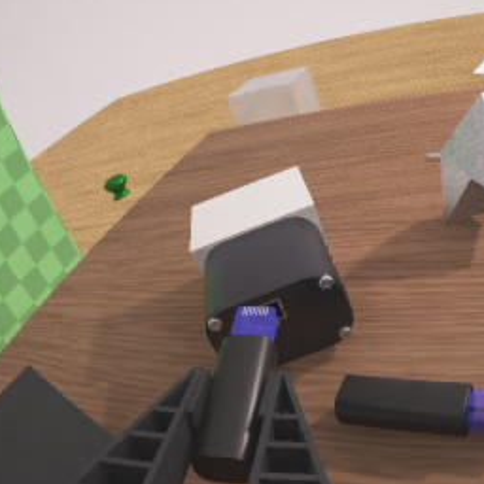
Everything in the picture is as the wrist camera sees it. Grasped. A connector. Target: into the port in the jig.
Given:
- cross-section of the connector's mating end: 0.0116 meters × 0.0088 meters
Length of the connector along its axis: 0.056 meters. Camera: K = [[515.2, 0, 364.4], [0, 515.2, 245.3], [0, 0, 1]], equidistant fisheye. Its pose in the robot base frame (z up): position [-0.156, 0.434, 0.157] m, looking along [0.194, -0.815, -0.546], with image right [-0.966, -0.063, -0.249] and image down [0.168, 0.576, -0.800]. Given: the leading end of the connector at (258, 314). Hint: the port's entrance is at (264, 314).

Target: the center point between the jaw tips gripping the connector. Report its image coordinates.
(242, 388)

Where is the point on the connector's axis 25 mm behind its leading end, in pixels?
(244, 375)

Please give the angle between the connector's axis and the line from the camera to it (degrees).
44

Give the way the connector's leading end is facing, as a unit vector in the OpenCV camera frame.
[0.00, -0.57, 0.82]

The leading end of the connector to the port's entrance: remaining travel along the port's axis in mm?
14 mm

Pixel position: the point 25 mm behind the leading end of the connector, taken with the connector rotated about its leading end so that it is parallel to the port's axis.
(268, 368)

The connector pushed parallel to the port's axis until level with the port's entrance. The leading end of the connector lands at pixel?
(253, 288)

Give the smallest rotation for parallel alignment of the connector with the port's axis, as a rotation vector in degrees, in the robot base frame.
[0, 0, 16]

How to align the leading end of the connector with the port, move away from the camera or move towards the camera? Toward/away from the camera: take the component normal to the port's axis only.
Away

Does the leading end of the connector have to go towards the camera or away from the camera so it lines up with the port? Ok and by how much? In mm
11 mm away

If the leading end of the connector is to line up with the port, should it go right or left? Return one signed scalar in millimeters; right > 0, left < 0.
+2

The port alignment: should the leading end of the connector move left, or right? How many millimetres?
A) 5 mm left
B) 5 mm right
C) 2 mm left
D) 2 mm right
D

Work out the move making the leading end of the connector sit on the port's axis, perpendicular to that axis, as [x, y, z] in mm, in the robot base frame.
[0.5, 0.2, -11.4]

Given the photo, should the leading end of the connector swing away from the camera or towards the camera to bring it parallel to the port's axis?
Away

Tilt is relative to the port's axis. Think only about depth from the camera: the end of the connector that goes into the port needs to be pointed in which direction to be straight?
Away from the camera

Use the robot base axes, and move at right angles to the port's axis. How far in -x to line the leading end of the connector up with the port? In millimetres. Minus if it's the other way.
-1

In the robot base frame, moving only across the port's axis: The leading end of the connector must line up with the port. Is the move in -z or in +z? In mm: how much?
11 mm -z

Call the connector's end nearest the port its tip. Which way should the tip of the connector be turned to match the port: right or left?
Left

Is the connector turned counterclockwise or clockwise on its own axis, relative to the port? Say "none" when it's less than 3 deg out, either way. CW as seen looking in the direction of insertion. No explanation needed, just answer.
Clockwise

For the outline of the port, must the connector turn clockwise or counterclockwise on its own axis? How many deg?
14 deg counterclockwise
